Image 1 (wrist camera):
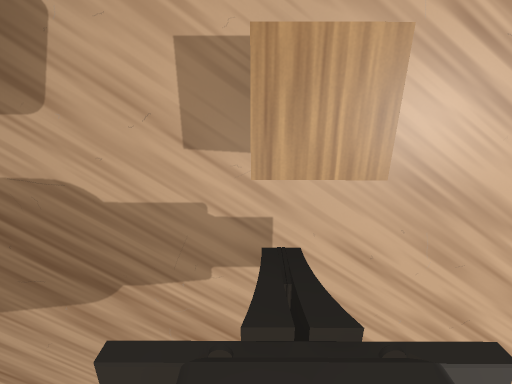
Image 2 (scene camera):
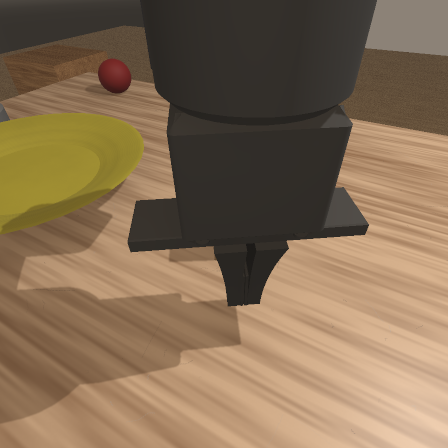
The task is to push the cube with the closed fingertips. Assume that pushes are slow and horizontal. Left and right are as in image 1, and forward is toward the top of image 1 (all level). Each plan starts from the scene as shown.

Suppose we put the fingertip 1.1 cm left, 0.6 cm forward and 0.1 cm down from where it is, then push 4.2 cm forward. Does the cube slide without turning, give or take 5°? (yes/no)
no

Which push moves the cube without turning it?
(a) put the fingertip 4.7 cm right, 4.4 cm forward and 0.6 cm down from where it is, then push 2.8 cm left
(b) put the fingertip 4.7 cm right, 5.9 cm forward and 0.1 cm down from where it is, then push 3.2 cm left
(b)

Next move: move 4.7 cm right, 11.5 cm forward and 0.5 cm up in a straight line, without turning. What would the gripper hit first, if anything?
The cube

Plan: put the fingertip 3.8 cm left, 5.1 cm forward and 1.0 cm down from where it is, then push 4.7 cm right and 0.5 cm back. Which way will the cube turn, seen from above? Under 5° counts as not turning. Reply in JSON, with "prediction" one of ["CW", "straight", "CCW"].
{"prediction": "CCW"}

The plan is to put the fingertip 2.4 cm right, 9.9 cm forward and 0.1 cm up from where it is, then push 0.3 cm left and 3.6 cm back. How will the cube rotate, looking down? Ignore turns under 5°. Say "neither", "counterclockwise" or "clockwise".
clockwise

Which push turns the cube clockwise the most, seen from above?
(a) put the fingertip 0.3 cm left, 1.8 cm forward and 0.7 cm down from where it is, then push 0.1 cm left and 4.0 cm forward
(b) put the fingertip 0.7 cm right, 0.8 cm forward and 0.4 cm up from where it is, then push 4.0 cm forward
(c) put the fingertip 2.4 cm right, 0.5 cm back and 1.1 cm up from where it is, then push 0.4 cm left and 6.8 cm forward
(a)
